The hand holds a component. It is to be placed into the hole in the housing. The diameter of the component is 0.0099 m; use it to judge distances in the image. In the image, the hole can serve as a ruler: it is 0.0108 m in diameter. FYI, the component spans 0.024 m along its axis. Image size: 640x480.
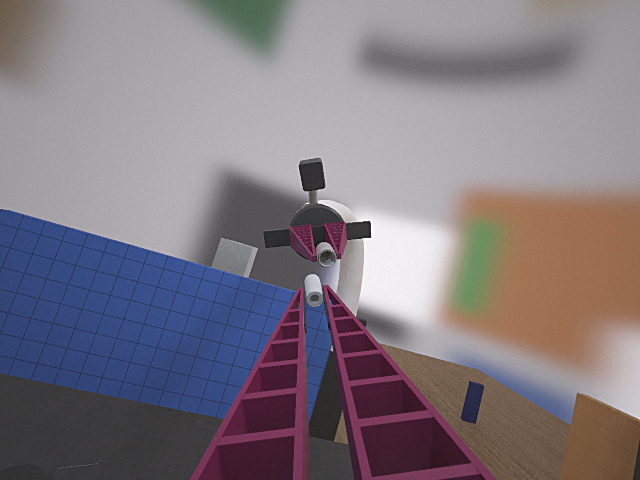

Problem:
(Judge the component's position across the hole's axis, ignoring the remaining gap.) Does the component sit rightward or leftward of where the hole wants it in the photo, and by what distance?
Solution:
Leftward, 13.1 mm

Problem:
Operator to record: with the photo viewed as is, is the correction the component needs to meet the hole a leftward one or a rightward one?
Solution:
Rightward

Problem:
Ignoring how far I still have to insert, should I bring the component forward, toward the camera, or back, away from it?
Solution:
I should bring it forward.

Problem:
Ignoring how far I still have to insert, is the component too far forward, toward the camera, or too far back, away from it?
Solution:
It's too far back.

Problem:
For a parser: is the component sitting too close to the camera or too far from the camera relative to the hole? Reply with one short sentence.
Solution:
It is too far from the camera.

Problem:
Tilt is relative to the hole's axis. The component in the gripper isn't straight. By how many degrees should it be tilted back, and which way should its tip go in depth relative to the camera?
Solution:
5°, tip away from the camera

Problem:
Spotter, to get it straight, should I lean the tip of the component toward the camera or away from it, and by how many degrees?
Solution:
Away from the camera, 5°

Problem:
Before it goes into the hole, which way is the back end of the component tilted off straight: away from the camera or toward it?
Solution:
The back end is tilted 5° away from the camera.
